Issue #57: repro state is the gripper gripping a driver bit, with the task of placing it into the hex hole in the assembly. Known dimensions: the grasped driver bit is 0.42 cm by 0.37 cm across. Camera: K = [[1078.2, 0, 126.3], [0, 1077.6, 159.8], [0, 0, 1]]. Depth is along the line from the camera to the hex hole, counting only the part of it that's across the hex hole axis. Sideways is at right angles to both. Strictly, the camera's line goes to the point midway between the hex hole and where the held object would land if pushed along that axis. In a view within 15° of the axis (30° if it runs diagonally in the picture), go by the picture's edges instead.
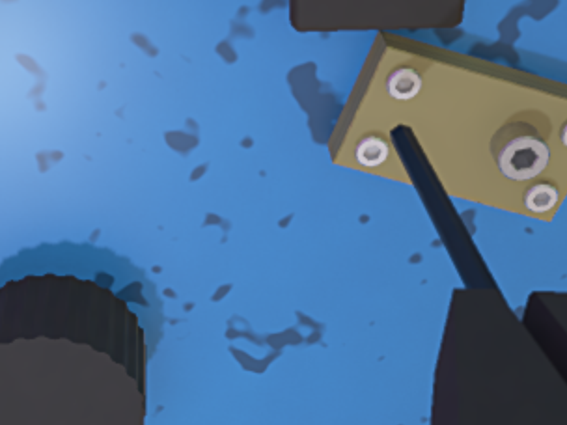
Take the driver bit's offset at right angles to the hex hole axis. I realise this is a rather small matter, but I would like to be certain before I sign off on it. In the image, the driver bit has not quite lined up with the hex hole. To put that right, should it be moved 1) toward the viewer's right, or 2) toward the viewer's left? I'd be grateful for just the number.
1
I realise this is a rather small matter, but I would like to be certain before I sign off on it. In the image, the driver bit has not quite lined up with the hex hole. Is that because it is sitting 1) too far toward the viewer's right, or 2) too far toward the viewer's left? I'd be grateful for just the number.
2
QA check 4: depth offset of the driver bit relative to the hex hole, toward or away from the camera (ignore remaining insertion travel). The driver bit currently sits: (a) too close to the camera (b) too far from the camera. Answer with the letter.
a
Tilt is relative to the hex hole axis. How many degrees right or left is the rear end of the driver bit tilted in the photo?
3° right.
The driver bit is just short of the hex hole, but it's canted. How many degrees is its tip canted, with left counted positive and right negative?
+3°
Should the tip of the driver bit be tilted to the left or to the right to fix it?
The tip should be tilted to the right.
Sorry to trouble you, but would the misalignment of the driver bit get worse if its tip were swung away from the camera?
No
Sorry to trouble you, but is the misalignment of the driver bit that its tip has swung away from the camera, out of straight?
No
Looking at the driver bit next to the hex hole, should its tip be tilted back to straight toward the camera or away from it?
Its tip should be tilted back away from the camera.
